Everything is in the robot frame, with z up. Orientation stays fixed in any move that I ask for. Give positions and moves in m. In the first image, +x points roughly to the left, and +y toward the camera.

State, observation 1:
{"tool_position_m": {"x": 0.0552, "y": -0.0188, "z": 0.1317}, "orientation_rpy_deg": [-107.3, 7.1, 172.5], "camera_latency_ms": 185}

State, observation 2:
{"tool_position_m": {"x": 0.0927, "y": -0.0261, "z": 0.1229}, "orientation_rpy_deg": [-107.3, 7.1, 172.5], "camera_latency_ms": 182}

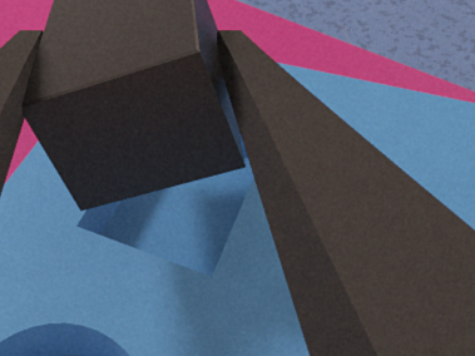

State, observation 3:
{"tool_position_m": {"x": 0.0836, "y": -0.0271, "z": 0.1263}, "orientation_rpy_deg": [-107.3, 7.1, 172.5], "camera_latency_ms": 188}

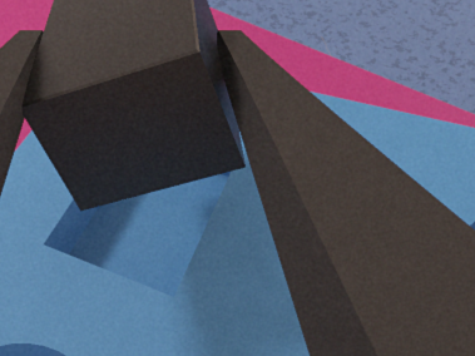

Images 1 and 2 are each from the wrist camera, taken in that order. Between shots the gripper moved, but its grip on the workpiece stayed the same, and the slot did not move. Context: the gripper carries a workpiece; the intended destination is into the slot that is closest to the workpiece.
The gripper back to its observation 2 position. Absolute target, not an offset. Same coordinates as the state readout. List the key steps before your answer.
Now at {"x": 0.0836, "y": -0.0271, "z": 0.1263}
Move by {"x": 0.0091, "y": 0.0010, "z": -0.0034}
x: 0.0836 + 0.0091 = 0.0927
y: -0.0271 + 0.0010 = -0.0261
z: 0.1263 - 0.0034 = 0.1229
So: {"x": 0.0927, "y": -0.0261, "z": 0.1229}
